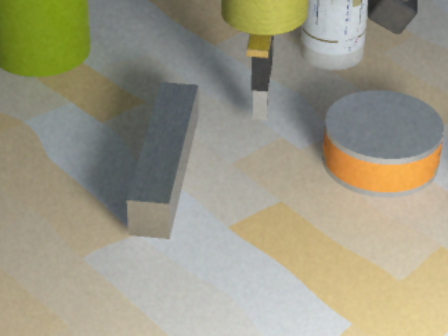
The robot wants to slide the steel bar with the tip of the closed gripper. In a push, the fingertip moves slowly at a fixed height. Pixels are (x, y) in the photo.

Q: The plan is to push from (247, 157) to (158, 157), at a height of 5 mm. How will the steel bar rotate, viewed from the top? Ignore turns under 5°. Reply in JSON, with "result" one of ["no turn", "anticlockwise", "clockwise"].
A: {"result": "anticlockwise"}
